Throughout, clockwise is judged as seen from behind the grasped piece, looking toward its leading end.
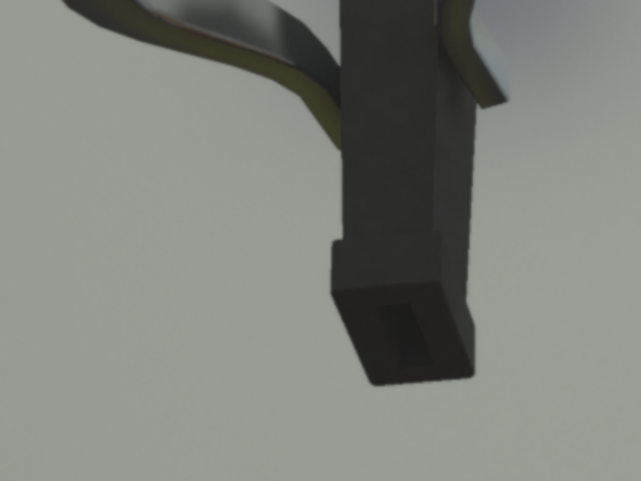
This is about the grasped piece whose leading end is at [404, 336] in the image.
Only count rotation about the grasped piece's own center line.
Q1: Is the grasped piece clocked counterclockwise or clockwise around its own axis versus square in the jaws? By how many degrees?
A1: 11° counterclockwise
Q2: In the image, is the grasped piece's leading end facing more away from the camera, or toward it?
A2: toward
